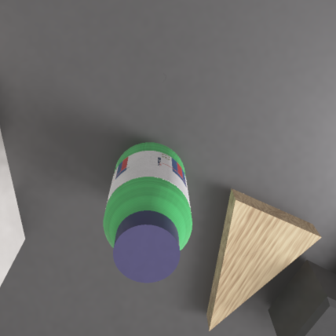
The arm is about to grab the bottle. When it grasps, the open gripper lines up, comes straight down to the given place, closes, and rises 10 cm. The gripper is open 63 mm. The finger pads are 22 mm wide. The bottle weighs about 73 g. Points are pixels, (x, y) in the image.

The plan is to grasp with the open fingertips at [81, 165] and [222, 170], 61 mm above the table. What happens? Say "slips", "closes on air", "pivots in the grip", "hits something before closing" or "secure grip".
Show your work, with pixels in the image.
Way in: clear.
The fingers overlap it by 6 mm from their tips.
They meet a corner or a slope.
That's too steep for friction to hold.
Answer: slips
